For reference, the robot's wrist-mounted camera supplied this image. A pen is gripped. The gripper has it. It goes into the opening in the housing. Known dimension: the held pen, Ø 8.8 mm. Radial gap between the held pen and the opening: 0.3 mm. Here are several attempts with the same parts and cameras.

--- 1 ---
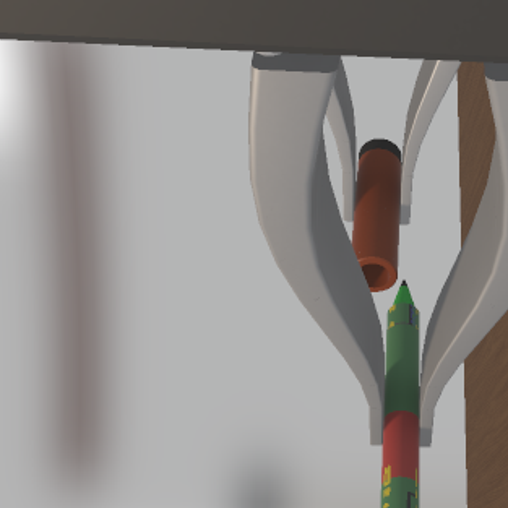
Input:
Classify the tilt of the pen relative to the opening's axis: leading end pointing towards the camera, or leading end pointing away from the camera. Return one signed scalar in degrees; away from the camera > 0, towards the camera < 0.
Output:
4
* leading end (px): [404, 281]
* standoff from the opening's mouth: 0.0014 m

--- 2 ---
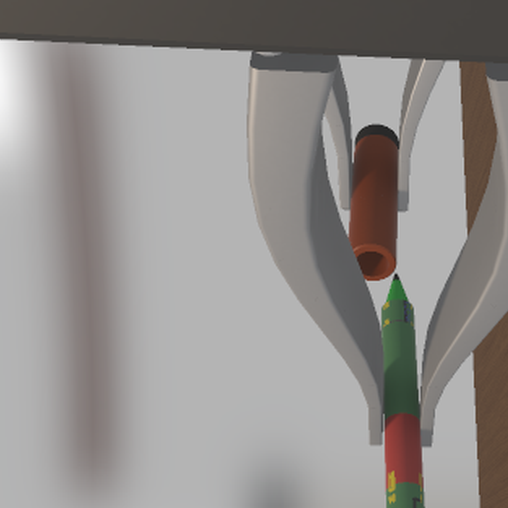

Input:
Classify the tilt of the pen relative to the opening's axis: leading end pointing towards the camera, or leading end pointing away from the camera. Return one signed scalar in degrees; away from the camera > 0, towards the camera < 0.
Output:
0

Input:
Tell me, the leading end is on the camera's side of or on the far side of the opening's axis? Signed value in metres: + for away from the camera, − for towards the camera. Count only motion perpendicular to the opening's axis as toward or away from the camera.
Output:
0.0032
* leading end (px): [396, 274]
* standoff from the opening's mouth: 0.0002 m

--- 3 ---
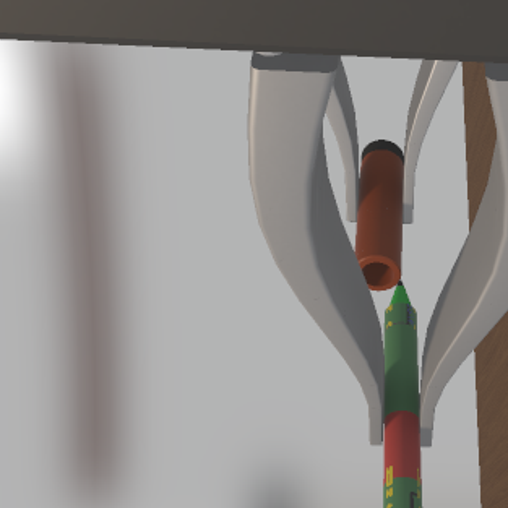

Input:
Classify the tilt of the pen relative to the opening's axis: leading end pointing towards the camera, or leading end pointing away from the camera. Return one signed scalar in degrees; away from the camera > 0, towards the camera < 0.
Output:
3

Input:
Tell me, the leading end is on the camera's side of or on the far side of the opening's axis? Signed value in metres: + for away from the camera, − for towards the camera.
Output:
-0.0007
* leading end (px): [400, 280]
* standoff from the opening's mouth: 0.0026 m

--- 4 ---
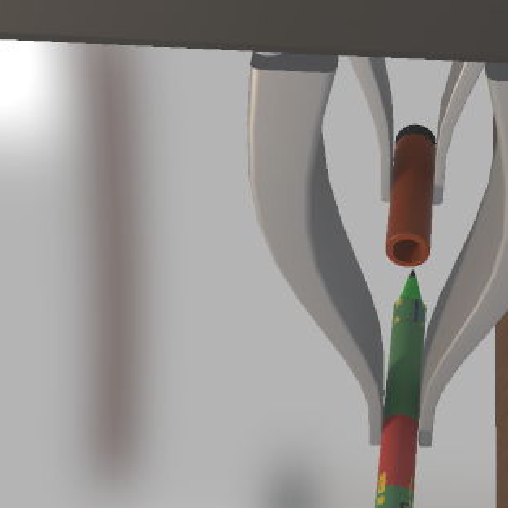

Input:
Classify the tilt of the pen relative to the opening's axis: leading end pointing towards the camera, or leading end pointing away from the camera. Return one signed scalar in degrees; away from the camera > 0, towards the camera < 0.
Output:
-2

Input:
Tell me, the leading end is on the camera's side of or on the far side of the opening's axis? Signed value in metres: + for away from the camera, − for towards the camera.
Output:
-0.0114
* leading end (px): [413, 270]
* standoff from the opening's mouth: 0.0193 m

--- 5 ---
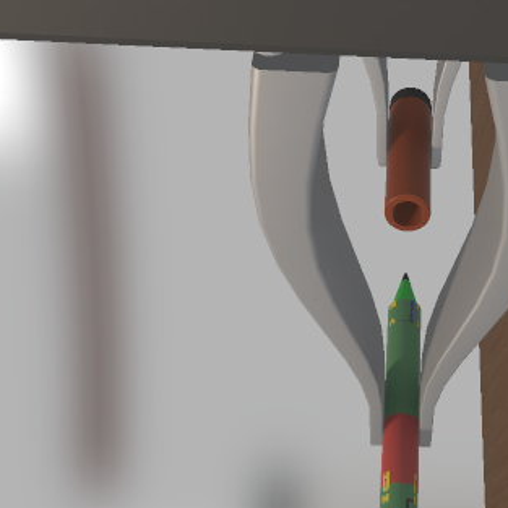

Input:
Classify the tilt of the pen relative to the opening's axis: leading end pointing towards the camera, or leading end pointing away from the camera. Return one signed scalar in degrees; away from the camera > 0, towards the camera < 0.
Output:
0

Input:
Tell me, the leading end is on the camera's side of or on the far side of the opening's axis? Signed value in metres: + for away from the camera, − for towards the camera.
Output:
0.0000
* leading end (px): [405, 274]
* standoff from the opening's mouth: 0.0240 m

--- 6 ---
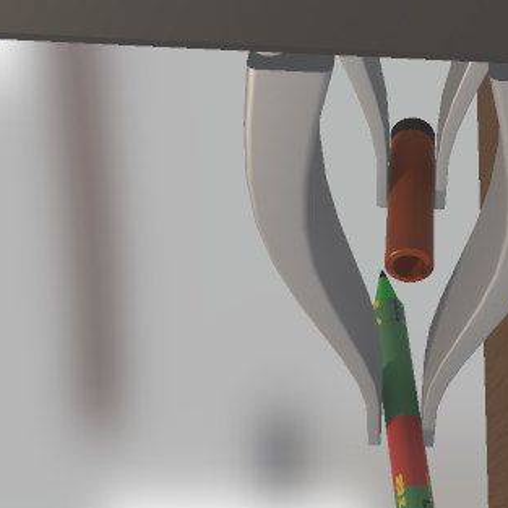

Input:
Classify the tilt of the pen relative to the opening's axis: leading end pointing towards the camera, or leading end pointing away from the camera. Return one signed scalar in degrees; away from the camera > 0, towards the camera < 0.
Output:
3
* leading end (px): [382, 271]
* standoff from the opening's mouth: 0.0016 m

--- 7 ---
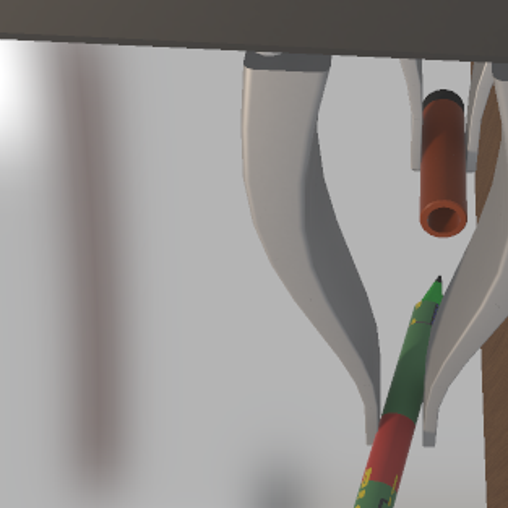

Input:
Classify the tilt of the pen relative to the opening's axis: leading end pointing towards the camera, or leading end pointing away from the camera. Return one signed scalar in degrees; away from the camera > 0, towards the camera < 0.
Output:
0

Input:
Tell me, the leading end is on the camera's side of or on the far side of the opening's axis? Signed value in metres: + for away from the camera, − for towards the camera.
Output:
0.0035
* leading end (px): [440, 276]
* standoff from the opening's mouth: 0.0183 m

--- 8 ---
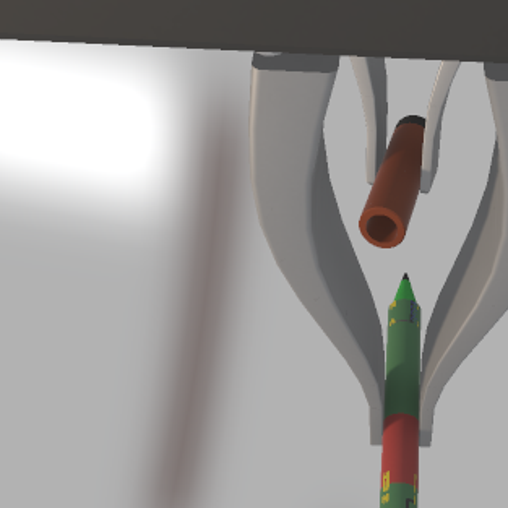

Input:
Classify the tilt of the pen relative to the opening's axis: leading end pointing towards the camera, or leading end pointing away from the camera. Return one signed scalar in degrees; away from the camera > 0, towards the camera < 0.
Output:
-4

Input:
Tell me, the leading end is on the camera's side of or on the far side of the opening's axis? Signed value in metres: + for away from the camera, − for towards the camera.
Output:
0.0016
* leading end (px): [405, 274]
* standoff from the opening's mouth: 0.0128 m
